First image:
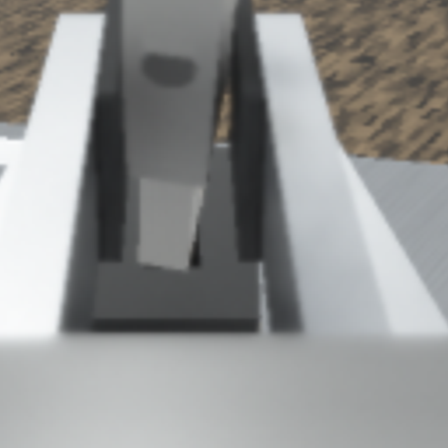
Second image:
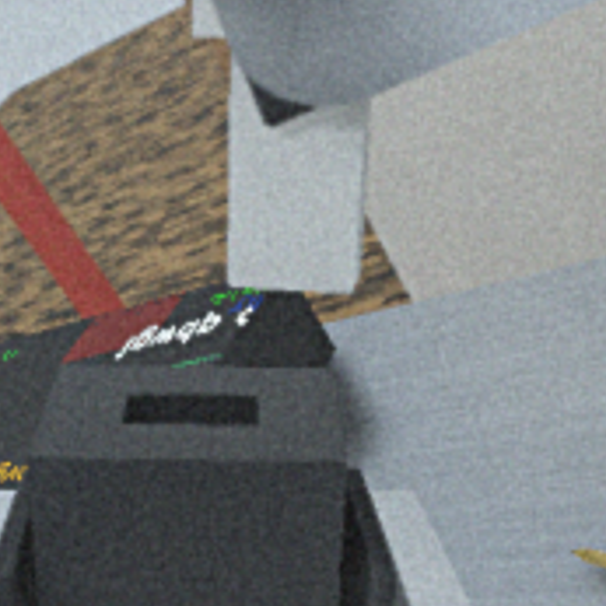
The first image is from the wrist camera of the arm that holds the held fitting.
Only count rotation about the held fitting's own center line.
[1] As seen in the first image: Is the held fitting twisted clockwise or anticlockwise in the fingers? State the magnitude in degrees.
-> Clockwise, 10°

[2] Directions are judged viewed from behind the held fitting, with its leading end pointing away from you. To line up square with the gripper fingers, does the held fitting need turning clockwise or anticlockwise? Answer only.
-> Anticlockwise

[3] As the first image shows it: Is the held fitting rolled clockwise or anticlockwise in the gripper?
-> Clockwise
